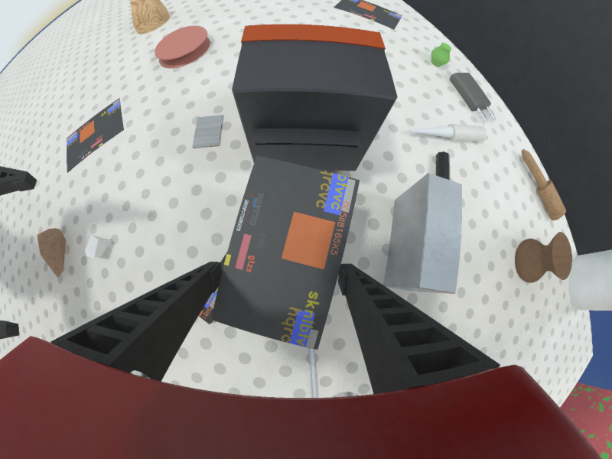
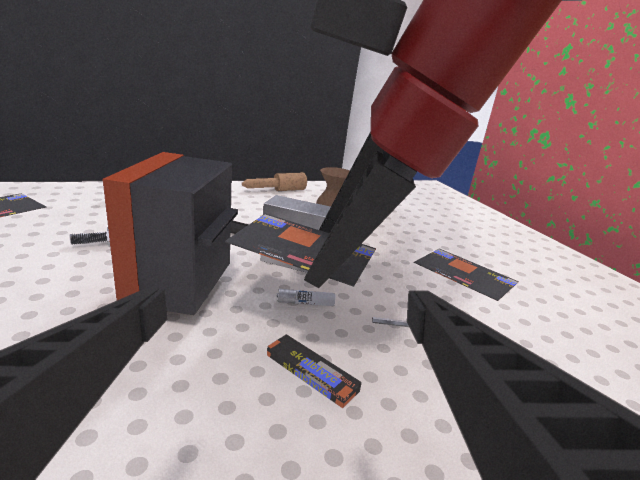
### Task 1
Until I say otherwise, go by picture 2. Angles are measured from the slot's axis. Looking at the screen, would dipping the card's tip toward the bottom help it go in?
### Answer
Yes

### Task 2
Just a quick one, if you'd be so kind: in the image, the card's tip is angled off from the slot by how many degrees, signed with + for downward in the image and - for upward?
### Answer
-9.1°

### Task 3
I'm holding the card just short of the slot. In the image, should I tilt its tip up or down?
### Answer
Down

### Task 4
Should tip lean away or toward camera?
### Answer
toward

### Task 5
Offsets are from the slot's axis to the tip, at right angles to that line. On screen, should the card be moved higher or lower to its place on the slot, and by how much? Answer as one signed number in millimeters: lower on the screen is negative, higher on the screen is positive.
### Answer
-1.8 mm

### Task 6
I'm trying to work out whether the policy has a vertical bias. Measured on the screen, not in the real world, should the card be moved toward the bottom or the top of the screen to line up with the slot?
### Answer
Bottom

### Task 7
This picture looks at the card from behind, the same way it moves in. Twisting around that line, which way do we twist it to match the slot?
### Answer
Clockwise.
